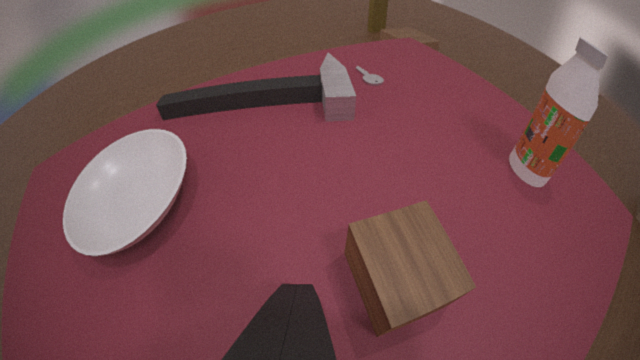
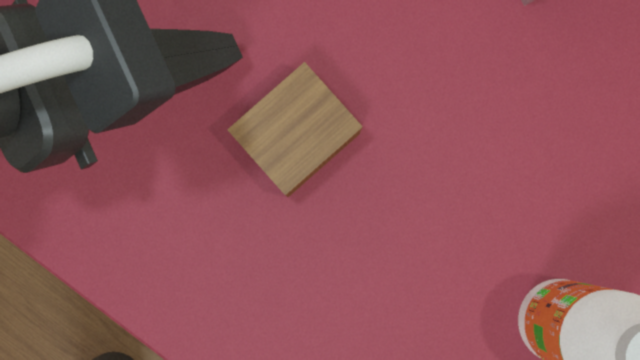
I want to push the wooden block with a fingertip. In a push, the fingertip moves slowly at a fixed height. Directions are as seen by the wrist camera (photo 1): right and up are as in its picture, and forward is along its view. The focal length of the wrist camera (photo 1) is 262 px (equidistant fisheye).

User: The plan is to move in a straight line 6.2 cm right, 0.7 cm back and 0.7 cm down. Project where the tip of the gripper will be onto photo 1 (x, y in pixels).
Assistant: (412, 309)

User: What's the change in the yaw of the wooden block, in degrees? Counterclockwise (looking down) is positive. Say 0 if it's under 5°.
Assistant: 35

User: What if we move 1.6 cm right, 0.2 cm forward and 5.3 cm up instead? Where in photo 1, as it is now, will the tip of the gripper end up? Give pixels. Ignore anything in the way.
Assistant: (327, 199)

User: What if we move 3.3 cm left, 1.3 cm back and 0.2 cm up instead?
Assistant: (231, 300)

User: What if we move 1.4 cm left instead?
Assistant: (271, 295)
